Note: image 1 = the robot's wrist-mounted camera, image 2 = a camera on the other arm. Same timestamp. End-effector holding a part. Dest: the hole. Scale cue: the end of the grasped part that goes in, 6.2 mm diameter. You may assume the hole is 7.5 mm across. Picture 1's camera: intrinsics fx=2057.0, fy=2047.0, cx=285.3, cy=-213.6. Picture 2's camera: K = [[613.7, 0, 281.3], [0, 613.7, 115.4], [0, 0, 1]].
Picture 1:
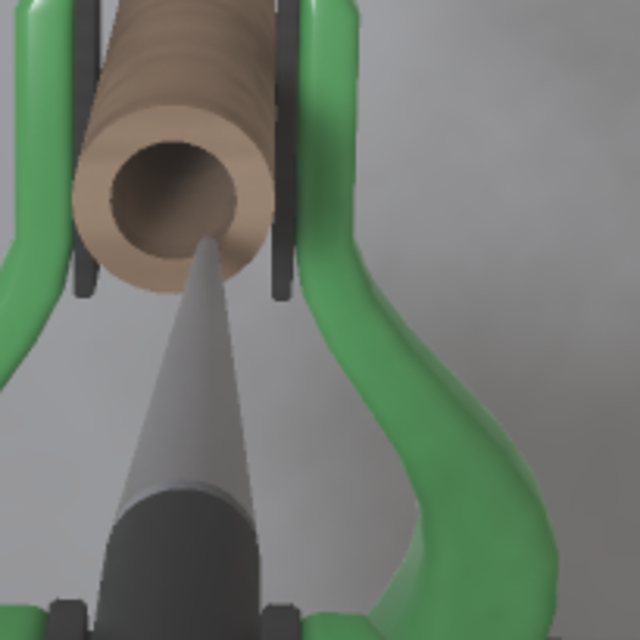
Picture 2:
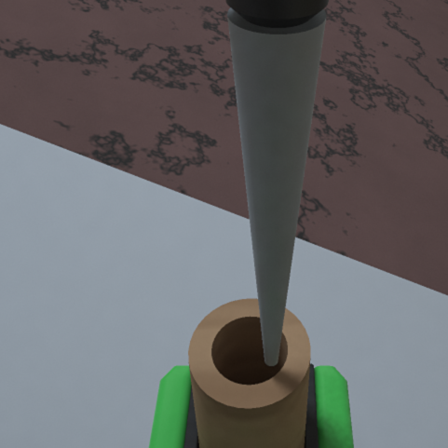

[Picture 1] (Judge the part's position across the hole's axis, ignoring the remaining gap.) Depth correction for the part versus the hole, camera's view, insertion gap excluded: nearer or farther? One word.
nearer
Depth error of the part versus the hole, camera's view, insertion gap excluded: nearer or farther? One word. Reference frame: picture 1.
farther
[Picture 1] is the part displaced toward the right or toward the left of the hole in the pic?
toward the right
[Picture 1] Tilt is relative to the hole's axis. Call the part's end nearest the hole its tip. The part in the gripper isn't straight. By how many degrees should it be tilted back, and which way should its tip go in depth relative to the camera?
4°, tip toward the camera
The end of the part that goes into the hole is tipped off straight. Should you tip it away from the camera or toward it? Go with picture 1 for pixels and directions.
toward
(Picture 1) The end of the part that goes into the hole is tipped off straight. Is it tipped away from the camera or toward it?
away
